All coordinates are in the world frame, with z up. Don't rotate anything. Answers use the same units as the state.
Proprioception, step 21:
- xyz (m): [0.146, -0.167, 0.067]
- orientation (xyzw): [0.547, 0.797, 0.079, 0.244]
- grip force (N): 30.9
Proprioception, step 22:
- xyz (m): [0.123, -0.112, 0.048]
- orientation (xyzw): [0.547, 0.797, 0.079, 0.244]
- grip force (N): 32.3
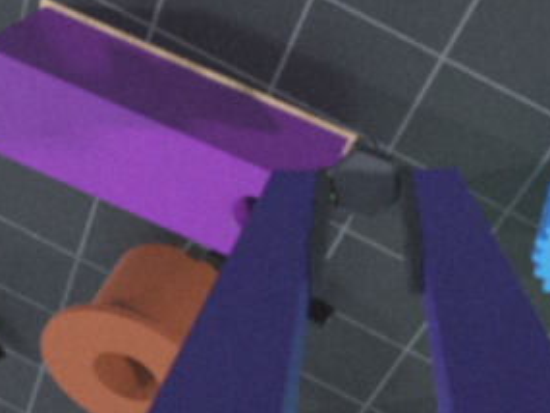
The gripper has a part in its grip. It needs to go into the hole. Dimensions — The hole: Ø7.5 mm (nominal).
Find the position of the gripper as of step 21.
[0.146, -0.167, 0.067]

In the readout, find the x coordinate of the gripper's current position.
0.123
